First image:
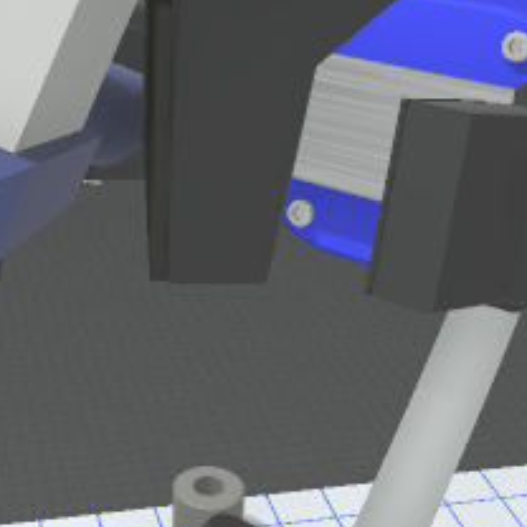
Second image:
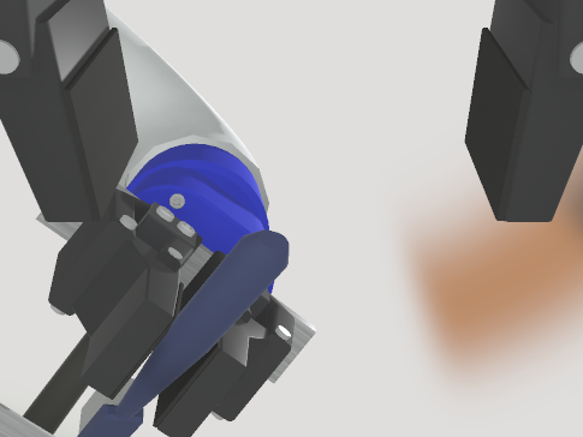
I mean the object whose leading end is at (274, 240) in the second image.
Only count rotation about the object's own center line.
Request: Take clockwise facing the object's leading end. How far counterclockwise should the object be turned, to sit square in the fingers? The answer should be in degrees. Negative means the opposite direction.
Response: -23.5
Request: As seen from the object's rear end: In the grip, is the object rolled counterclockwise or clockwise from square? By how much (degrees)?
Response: clockwise, 23.5°
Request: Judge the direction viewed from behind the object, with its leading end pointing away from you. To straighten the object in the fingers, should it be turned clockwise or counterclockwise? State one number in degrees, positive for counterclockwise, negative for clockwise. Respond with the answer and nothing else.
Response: 23.5
